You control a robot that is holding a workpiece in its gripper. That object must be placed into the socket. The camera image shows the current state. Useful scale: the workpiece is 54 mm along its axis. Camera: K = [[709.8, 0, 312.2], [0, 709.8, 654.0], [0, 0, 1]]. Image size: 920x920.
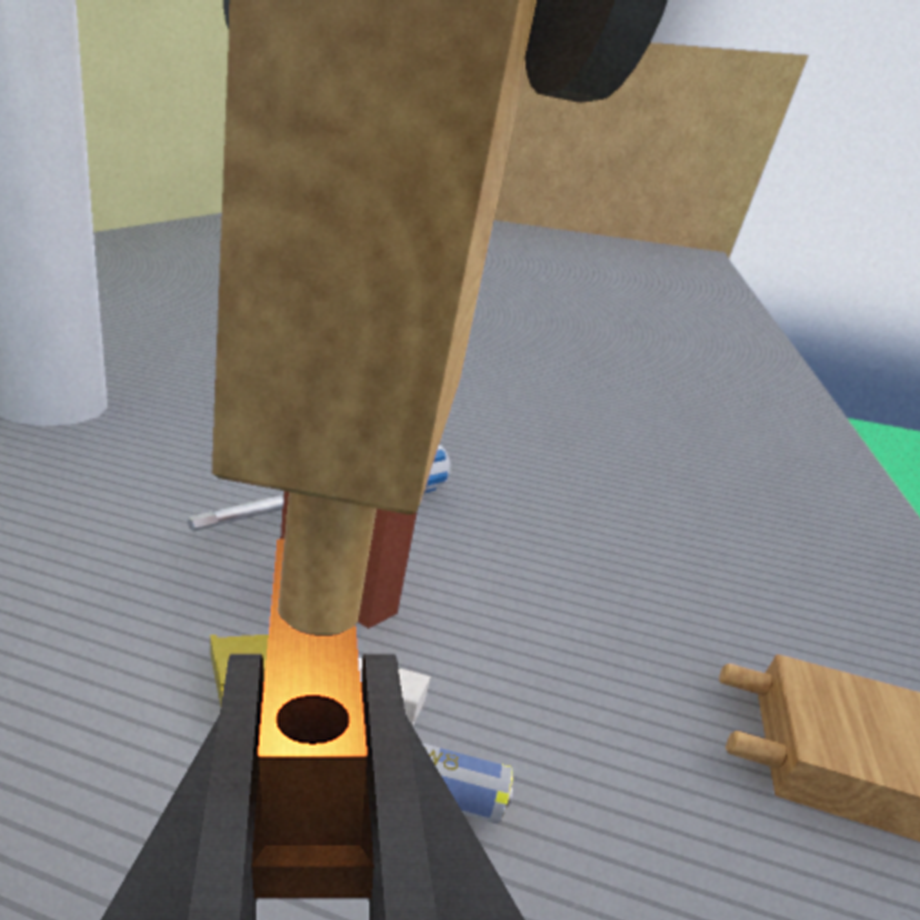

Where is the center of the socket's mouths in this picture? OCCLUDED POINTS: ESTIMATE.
[312, 625]

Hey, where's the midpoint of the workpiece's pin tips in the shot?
[353, 546]

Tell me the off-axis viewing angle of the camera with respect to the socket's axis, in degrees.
55

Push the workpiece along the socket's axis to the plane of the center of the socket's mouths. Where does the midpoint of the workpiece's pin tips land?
[349, 658]

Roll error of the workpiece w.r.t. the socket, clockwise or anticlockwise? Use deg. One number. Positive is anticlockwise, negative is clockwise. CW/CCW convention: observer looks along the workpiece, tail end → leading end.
-14

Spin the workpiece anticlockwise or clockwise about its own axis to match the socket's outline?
Anticlockwise

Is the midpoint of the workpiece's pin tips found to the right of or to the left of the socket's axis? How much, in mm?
4.5 mm right

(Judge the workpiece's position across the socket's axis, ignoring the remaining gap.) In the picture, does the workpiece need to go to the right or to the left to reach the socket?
It needs to go to the left.

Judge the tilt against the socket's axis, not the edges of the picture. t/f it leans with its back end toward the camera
false

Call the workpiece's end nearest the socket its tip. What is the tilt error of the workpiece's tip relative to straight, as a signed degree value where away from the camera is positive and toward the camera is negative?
-6°

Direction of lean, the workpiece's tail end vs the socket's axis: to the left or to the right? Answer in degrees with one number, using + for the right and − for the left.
6

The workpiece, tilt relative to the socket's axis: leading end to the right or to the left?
Left

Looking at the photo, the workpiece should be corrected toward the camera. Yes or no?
No

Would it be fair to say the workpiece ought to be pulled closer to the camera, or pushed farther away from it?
pushed
